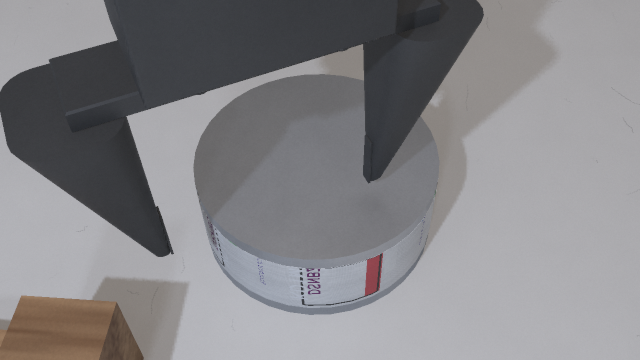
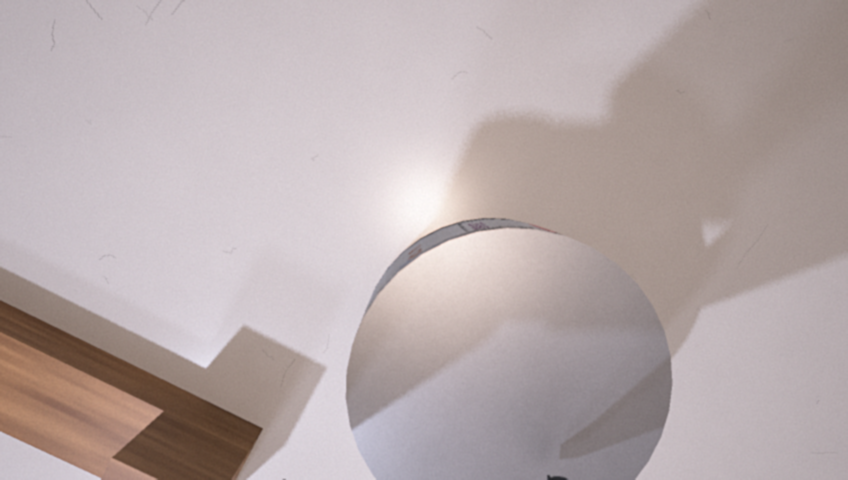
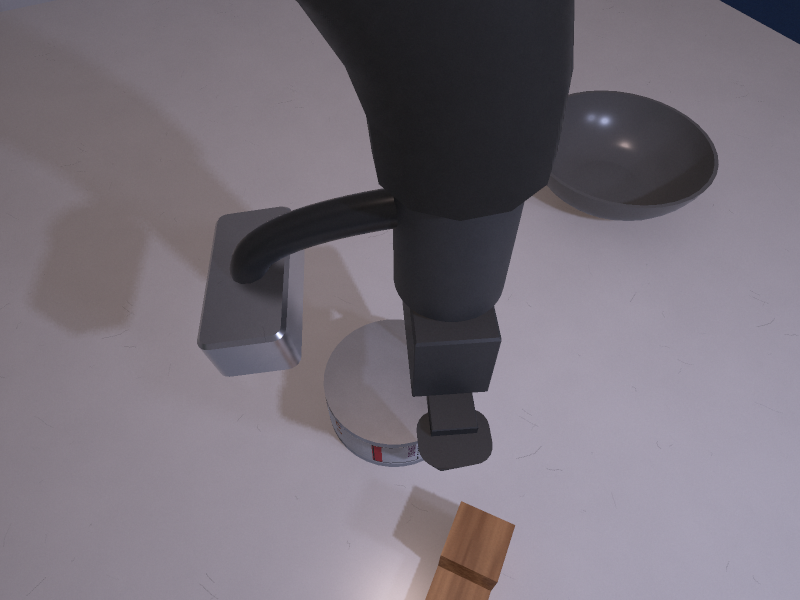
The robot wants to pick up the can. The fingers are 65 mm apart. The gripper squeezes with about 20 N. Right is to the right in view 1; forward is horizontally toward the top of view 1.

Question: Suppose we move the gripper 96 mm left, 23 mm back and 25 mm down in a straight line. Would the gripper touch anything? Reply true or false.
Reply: true
